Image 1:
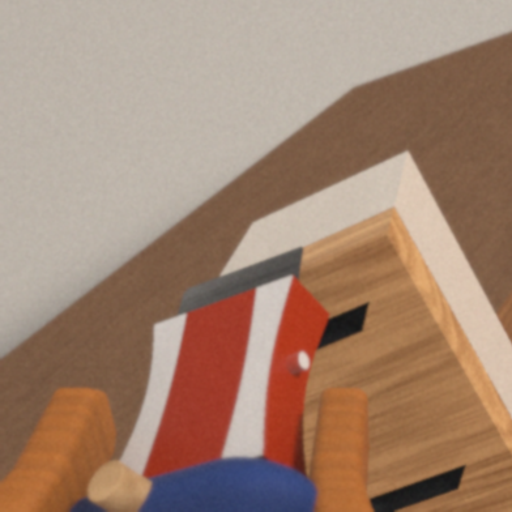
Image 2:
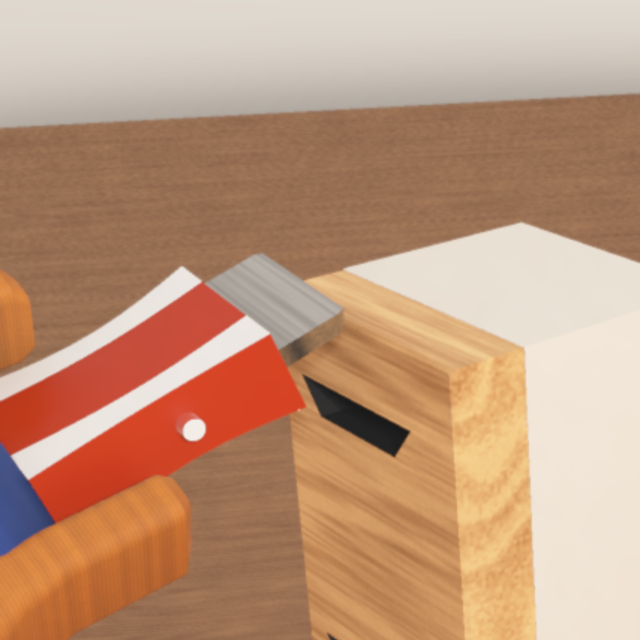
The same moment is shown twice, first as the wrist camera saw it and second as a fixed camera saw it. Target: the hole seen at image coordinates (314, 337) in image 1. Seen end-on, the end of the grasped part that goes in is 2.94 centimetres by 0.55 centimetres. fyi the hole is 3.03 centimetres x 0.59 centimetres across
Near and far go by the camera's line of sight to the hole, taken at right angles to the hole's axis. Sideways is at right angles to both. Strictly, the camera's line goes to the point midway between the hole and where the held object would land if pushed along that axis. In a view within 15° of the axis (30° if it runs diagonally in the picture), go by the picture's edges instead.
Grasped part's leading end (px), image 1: (250, 275)
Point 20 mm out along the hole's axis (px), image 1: (295, 394)
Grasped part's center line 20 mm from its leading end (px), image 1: (232, 357)
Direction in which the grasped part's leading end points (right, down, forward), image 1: [0.02, -0.68, 0.73]
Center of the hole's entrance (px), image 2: (355, 418)
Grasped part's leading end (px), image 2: (308, 294)
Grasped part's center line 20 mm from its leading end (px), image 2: (188, 366)
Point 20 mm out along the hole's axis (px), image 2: (236, 457)
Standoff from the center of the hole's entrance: 5 mm
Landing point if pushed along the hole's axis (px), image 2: (336, 286)
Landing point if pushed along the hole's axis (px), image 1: (256, 264)
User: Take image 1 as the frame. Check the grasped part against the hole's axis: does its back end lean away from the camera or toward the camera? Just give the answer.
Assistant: Away
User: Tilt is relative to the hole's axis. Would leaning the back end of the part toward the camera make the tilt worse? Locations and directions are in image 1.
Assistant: No
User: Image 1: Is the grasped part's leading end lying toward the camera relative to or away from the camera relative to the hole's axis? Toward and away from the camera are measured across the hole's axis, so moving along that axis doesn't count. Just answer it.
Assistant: Toward
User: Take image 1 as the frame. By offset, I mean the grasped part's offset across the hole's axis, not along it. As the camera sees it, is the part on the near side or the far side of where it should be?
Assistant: the near side
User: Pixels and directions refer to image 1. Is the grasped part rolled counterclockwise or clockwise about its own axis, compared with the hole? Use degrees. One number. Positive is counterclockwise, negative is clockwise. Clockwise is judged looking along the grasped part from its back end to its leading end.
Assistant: 0
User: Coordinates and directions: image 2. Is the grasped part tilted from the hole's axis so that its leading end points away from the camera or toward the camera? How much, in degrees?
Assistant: 15 degrees toward
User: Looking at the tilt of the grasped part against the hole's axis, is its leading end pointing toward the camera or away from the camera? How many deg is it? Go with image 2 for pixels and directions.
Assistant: 15 degrees toward
